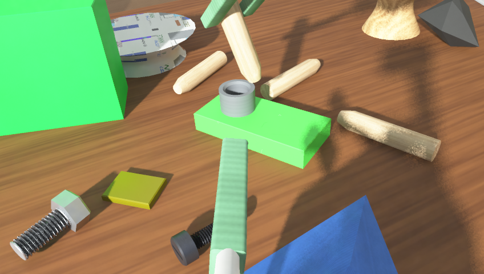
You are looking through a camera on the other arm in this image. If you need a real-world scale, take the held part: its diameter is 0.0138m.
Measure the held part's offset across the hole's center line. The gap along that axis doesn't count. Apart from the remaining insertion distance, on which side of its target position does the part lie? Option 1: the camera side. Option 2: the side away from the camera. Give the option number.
1

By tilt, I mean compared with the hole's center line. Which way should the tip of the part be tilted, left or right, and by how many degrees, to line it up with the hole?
Left, 17 degrees

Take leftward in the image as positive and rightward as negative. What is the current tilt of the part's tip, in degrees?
-17°

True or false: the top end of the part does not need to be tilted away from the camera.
False

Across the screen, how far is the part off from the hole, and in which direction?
12.3 mm to the right

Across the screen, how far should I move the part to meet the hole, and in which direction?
12.3 mm to the left
